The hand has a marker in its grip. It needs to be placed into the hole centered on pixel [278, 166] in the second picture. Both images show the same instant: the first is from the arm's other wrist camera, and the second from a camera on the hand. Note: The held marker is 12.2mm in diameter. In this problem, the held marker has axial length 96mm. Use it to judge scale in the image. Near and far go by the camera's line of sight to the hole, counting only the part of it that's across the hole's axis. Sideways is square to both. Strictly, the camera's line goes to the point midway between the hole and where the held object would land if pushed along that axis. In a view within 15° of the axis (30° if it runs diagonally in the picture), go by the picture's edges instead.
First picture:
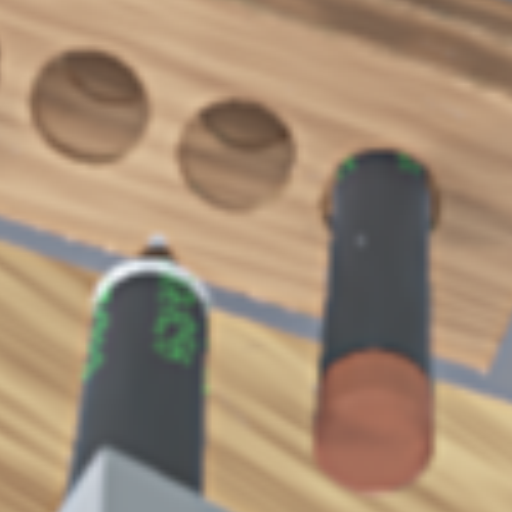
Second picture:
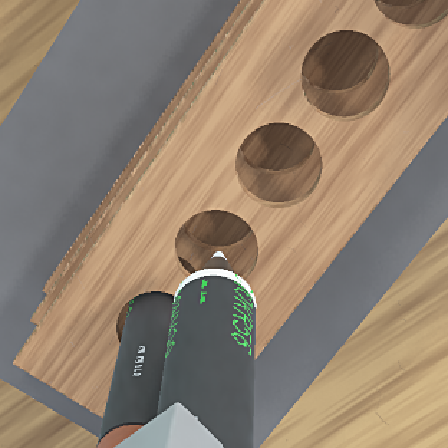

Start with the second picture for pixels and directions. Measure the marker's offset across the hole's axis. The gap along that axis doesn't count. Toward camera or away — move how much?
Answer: 8.2 mm toward the camera.
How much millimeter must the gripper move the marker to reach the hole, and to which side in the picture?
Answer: 10.1 mm to the right
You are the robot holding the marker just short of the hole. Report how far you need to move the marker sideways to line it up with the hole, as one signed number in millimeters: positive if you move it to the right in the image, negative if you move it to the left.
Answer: +10.1 mm
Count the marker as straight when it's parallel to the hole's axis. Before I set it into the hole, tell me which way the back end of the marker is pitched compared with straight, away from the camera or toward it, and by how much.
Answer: Away from the camera by 5°
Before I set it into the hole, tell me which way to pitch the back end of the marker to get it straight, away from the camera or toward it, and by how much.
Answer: Toward the camera by 5°
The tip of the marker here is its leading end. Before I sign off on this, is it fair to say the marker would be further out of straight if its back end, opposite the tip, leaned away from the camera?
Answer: Yes
